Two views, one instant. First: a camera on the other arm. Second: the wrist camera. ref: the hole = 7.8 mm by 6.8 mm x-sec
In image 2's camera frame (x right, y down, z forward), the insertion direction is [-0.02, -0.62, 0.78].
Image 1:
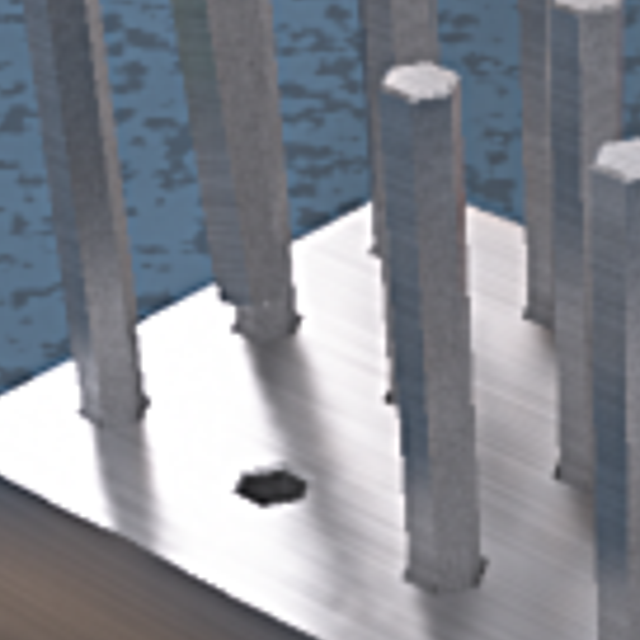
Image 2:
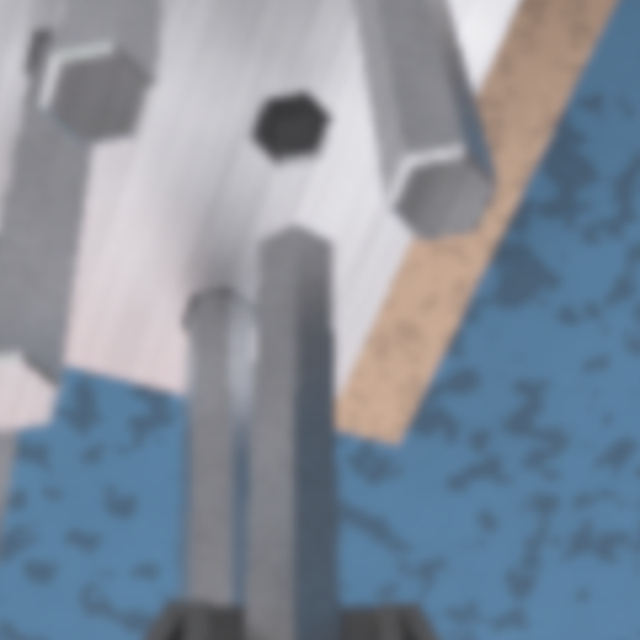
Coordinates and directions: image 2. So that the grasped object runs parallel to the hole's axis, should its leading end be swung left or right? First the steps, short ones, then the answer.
Leading end at (295, 254)
30 mm back along its center line: (293, 490)
If it were straight, that would be at (309, 467)
The difference has a component of 17.5 px left
At about 13.17 px/mm, that's 17.5 / 13.17 = 1.3 mm
Its back end leans asin(1.3 / 30) = 2° that way, so its leading end points right
Answer: Left
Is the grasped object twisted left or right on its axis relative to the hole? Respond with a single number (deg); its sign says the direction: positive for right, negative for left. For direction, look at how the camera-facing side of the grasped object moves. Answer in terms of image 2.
-19
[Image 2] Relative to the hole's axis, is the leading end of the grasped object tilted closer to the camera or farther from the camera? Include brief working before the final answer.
If it were straight, the grasped object would be seen about 32° from end-on
It's seen about 37° from end-on
Its back end leans 37 - 32 = 5° farther from the camera, so its leading end points closer to the camera
Answer: Closer
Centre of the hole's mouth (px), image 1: (272, 484)
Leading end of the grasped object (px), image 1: (250, 295)
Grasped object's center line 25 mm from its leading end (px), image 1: (215, 61)
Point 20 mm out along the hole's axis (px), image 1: (256, 320)
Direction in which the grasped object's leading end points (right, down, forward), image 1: [0.07, 0.86, 0.50]
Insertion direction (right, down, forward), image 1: [0.01, 0.83, 0.56]
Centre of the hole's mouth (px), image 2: (292, 129)
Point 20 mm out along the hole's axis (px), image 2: (299, 233)
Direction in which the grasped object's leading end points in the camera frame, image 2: [0.02, -0.68, 0.73]
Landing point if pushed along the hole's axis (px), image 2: (288, 135)
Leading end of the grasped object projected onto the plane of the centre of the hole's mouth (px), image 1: (268, 481)
